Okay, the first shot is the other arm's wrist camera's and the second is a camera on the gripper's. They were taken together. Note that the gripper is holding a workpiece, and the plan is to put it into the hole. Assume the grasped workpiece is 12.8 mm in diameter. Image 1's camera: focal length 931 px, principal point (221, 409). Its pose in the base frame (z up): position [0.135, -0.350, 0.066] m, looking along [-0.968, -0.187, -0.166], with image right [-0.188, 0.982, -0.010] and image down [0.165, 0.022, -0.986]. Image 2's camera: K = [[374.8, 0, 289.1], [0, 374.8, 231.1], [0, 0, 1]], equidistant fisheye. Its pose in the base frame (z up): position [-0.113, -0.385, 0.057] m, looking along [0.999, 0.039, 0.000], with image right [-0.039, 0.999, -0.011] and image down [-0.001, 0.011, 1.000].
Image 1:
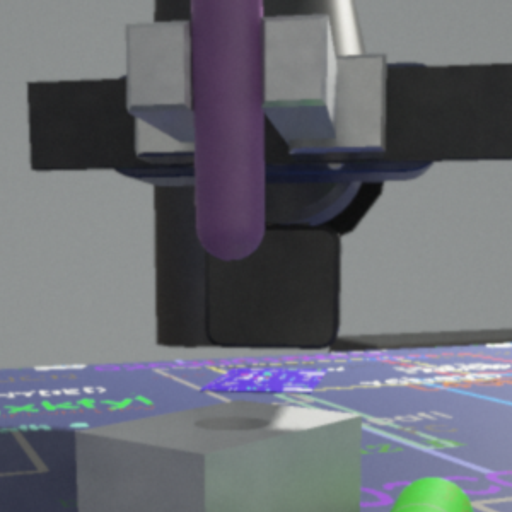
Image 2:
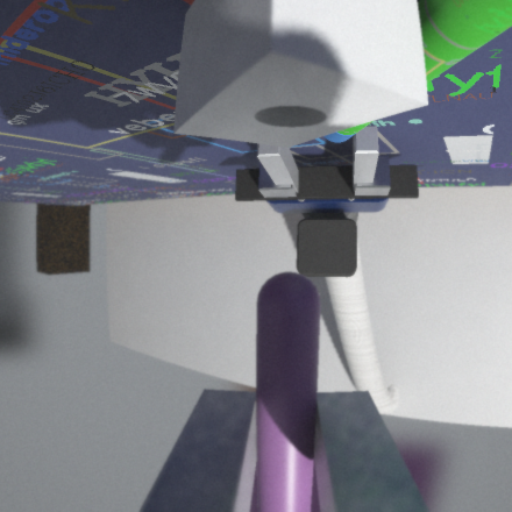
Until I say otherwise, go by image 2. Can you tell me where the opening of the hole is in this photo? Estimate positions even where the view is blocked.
(290, 117)
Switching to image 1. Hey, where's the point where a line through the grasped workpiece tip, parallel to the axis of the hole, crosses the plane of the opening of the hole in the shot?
(232, 423)
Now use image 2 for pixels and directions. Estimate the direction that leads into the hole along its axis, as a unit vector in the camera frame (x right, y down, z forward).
[0.01, -1.00, 0.00]
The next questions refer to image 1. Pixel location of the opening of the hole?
(231, 423)
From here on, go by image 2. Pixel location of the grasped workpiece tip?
(289, 272)
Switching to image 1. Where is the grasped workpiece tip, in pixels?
(231, 259)
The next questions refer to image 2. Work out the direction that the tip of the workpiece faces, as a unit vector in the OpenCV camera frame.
[0.02, -1.00, 0.01]
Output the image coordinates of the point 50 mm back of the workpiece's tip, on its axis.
(284, 482)
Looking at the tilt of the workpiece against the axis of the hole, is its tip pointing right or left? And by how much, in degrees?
right, 1 deg
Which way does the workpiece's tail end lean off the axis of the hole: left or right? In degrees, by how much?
left, 1 deg
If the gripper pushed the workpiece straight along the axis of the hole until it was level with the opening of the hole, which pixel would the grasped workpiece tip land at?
(291, 117)
